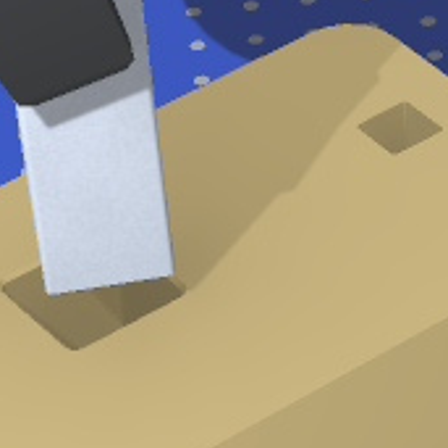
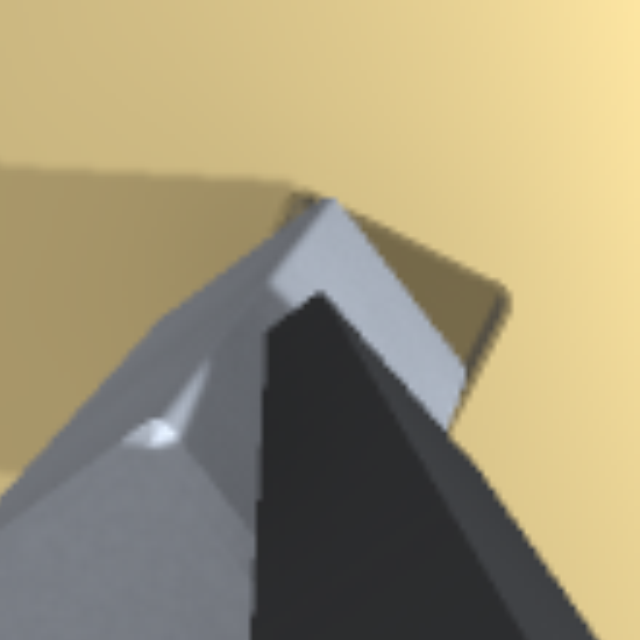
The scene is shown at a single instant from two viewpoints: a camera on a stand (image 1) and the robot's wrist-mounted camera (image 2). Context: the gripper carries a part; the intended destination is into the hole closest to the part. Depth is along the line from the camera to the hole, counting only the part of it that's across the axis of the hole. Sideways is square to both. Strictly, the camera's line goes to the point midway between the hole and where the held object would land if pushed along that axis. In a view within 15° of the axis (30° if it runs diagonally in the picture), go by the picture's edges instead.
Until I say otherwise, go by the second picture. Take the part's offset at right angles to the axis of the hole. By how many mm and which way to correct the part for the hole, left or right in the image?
2.8 mm right

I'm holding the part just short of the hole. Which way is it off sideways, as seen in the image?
Left.

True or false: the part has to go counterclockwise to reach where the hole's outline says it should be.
True.

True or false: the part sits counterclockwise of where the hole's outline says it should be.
False.

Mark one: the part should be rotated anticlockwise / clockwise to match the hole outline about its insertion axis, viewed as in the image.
anticlockwise
